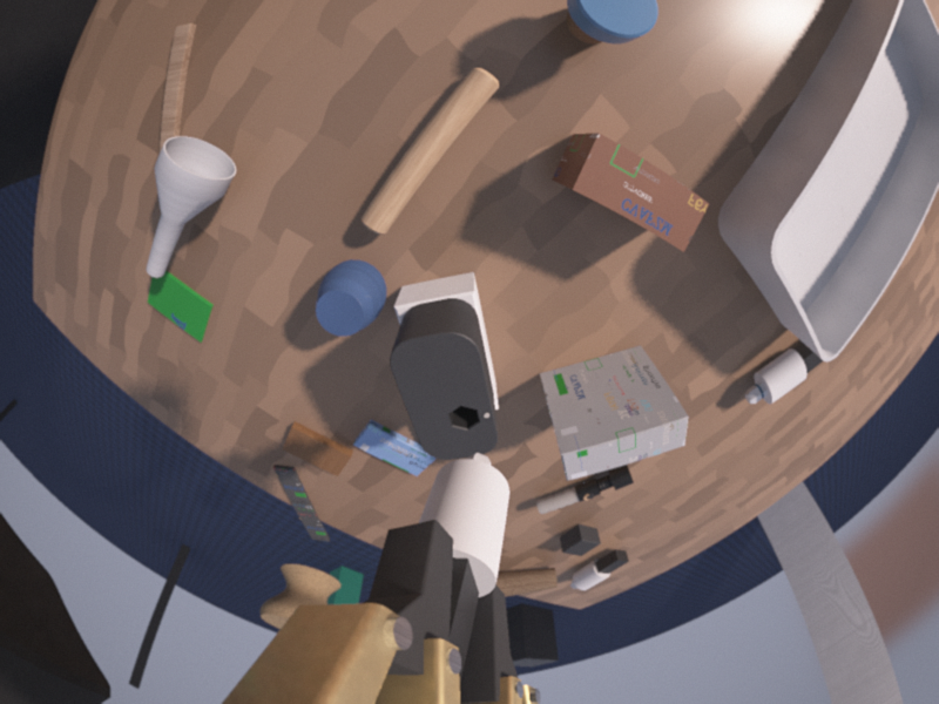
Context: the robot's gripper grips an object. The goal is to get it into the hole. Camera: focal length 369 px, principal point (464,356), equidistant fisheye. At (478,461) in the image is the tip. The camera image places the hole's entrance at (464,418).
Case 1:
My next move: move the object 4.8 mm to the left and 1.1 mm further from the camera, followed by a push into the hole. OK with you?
No. Swing the object's tail end 10 degrees to the right and 9 degrees further from the camera, pivoting on its tip. Then make that move, and slide it straight in.
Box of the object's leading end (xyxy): [468, 453, 488, 469]
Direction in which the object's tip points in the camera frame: [0.19, -0.40, 0.90]
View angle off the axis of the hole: 42 degrees
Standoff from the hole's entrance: 21.7 mm
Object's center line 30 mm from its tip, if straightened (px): (481,544)
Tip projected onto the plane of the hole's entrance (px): (477,416)
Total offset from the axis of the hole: 4.9 mm
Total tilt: 13 degrees
